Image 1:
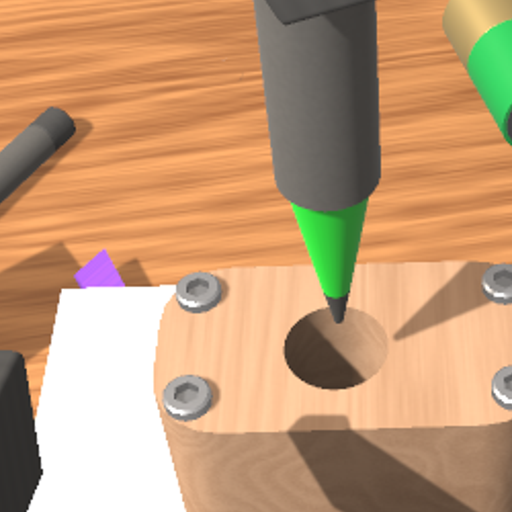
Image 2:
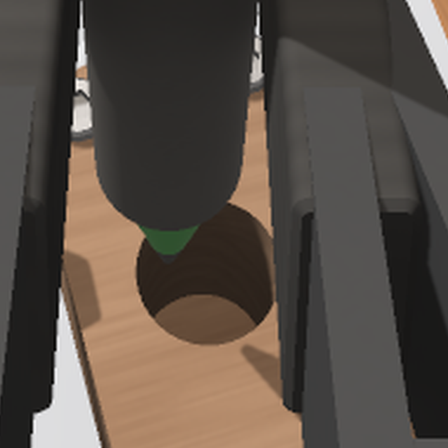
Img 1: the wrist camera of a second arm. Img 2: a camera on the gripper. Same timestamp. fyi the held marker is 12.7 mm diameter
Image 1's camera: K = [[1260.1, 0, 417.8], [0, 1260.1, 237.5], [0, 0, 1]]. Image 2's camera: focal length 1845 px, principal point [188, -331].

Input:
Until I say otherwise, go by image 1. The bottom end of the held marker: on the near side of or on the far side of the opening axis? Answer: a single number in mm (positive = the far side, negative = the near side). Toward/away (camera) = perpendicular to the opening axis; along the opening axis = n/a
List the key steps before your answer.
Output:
Image 1: leading end at [338, 319], opening at [336, 346]
Image 2: leading end at [168, 257], opening at [208, 270]
Let g be the gap along the axis, d the offset away from image 1's camera, and s the offset to the right in image 1
s ≈ 0.7 mm
In image 1 it looks 3.6 mm out along the axis: 0.61 g + 0.79 d = 3.6
In image 2 it looks -4.0 mm across the axis (right is positive): 0.91 d + 0.42 s = -4.0
Solving: g = 12.0 mm, d = -4.7 mm
Answer: -4.7
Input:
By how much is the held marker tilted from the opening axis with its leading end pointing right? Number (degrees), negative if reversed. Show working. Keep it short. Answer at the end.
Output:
Leading end at [338, 319]
30 mm back along its center line: [326, 160]
If it were straight, that would be at [326, 160]
The difference has a component of 0.0 px left
At about 8.53 px/mm, that's 0.0 / 8.53 = 0.0 mm
Its tail end leans asin(0.0 / 30) = 0° that way
Answer: 0
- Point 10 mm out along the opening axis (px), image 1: [332, 303]
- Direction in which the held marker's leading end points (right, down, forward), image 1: [0.00, 0.67, 0.74]
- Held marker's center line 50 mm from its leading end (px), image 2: [169, 56]
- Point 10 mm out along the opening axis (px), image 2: [210, 240]
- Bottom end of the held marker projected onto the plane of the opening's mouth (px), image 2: [168, 292]
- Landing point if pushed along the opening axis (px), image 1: [342, 372]
